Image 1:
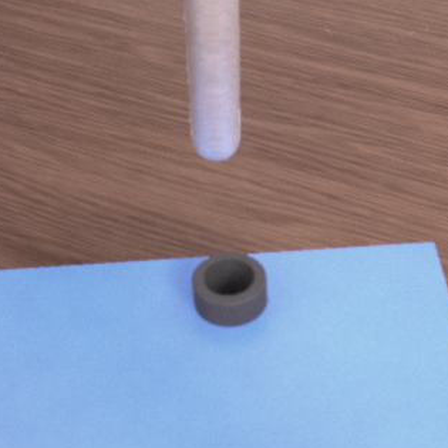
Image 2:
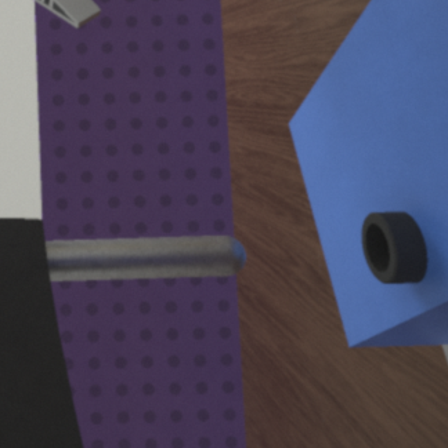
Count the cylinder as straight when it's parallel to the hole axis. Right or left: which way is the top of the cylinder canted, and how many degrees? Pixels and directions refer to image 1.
Right, 2 degrees
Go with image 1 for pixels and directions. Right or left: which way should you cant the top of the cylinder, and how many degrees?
Left, 2 degrees
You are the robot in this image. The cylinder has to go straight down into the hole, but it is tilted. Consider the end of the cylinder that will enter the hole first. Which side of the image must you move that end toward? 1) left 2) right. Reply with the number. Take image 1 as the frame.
2
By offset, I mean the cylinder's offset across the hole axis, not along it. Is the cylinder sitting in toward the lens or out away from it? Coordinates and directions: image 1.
out
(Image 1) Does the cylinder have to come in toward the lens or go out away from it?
in
